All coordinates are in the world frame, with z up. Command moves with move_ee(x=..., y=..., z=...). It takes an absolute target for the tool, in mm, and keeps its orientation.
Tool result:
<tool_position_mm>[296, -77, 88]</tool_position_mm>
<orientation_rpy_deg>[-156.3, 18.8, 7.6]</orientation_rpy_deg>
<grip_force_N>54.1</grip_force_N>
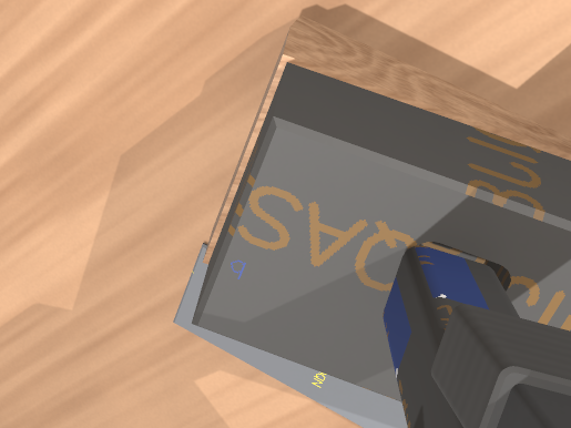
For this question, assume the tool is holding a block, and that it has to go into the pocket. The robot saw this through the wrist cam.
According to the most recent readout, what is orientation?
[-156.3, 18.8, 7.6]
